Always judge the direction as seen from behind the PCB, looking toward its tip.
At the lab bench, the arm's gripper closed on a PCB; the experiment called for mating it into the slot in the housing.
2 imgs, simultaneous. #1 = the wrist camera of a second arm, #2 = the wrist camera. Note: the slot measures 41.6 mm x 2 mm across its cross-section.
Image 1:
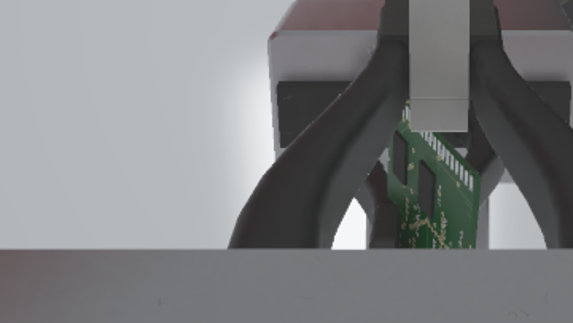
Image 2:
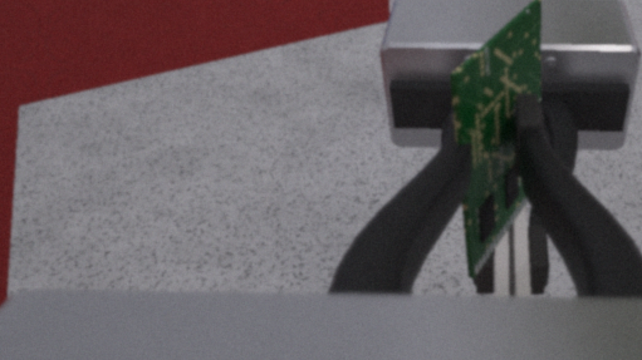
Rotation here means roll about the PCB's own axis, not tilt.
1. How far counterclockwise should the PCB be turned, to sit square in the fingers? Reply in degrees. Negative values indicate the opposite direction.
+28.7

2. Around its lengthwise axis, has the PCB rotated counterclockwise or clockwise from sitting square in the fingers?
clockwise
